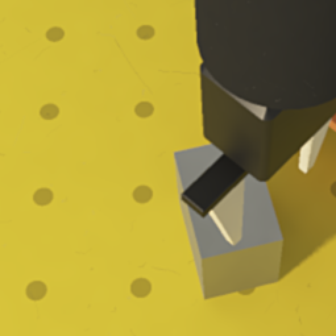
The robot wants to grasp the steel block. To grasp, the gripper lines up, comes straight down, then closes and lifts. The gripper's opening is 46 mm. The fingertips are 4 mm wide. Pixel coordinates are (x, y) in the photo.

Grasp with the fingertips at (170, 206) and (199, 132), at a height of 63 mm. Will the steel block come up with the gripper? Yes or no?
No
